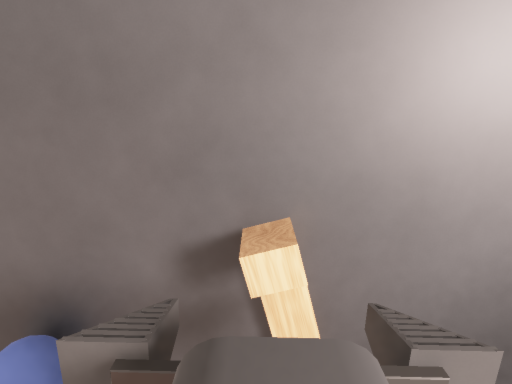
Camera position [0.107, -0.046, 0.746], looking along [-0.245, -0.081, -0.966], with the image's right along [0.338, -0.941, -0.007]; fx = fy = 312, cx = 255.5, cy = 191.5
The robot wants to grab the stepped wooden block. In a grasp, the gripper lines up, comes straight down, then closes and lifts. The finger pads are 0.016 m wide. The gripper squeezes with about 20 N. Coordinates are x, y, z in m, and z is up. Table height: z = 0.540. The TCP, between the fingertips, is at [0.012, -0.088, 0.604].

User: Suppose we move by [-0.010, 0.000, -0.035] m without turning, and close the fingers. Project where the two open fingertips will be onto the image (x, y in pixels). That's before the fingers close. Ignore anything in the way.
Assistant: [188, 290] and [341, 294]

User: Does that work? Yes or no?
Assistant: No

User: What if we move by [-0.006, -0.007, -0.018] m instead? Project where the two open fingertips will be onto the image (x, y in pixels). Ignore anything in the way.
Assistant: [194, 304] and [361, 308]

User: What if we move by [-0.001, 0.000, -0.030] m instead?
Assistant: [190, 283] and [349, 286]
